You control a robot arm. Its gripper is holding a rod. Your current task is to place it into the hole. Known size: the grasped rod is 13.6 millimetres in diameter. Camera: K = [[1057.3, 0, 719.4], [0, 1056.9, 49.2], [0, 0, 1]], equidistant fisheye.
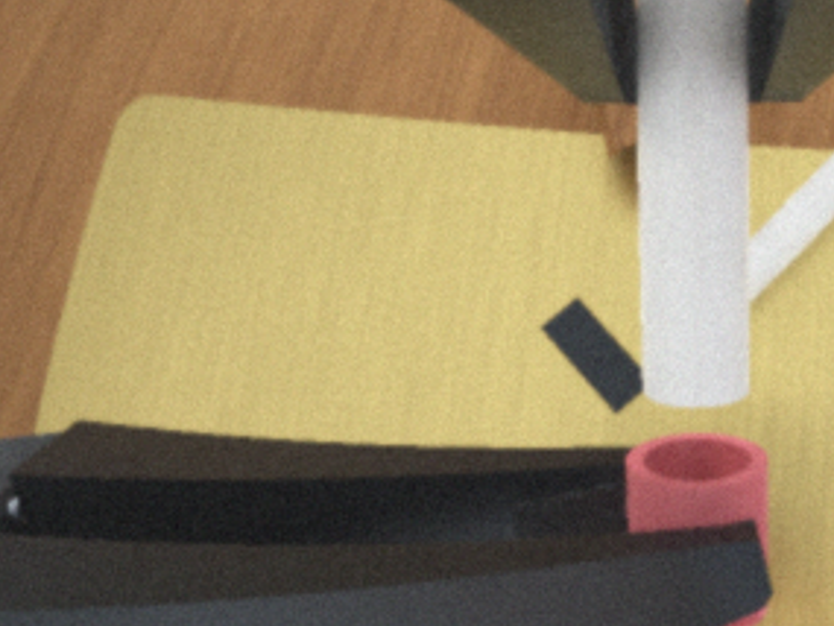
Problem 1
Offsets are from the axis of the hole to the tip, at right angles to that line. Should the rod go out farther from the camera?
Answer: Yes

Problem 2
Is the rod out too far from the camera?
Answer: No
